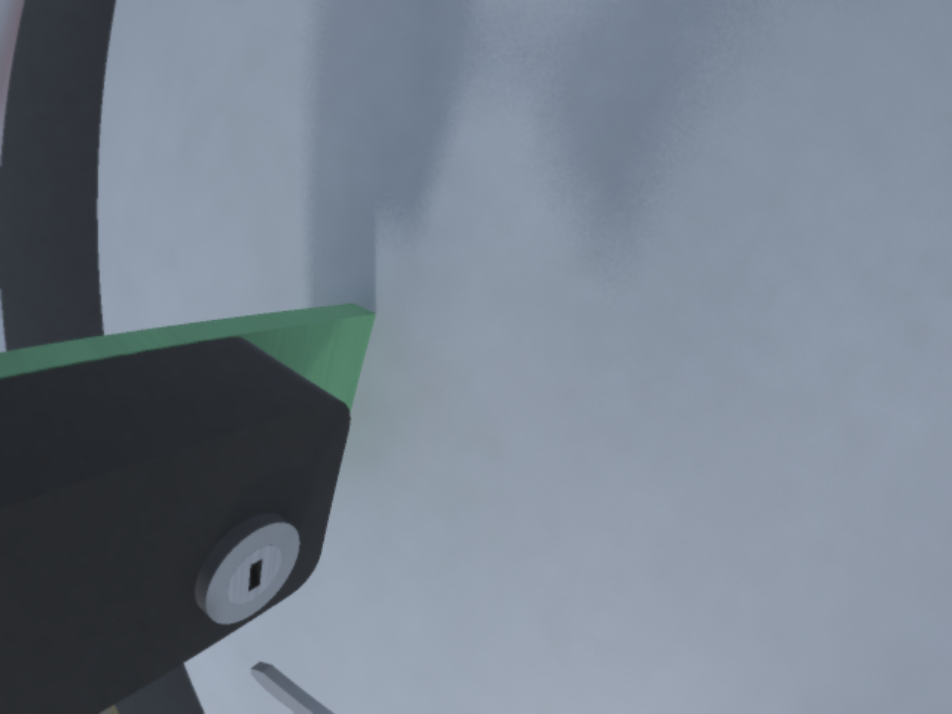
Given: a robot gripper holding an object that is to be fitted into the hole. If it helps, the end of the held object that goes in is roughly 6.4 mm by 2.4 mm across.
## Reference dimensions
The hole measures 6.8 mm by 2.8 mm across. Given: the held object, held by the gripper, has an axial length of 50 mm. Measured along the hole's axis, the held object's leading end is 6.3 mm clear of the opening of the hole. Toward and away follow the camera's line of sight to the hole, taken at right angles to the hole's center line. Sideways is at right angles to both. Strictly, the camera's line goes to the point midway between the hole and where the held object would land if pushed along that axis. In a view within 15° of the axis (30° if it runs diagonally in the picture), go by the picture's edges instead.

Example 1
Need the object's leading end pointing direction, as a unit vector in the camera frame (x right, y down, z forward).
[-0.85, -0.37, 0.37]
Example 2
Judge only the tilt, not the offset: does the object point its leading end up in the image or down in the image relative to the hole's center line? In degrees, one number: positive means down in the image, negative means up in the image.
+2
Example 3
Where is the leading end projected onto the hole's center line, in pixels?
(281, 598)
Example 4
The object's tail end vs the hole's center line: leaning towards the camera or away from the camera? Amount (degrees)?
2° towards
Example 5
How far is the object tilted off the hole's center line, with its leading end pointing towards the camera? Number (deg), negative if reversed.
-2
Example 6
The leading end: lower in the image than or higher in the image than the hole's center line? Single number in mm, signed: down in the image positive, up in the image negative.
+12.4
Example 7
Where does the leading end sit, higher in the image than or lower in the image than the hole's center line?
lower
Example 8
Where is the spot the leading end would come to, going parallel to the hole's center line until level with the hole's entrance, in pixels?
(231, 645)
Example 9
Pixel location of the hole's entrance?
(255, 575)
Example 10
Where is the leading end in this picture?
(255, 667)
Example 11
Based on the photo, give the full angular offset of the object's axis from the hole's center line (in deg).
3
